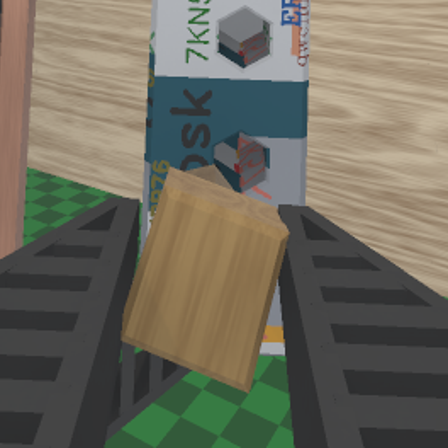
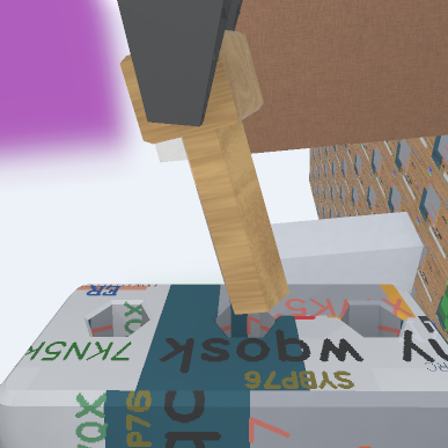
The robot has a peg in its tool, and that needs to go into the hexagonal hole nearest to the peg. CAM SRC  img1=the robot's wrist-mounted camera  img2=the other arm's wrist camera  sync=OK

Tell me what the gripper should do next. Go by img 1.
Swing the peg's rear end 15 degrees to the far side, pivoting on its tip. Roll it 17 degrees counterclockwise, as seen from its rear end. Shift the peg 7.5 mm right and 2.1 mm to the near side. Then guide it straight in.
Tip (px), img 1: [204, 197]
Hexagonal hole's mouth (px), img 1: [240, 164]
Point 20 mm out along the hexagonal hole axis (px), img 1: [243, 216]
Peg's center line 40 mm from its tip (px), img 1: [204, 263]
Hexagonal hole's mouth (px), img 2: [245, 317]
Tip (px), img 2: [258, 295]
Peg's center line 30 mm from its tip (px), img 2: [214, 143]
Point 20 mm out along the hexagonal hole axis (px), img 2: [245, 225]
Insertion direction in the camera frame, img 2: [0.00, 0.99, 0.12]
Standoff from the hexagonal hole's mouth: 9.2 mm
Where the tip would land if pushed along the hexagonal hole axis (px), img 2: [258, 340]
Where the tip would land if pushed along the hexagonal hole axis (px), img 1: [205, 174]

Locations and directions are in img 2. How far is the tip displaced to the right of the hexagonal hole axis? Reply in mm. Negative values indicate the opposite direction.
2.6

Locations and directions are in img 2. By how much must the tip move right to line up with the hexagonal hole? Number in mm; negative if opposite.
-2.6
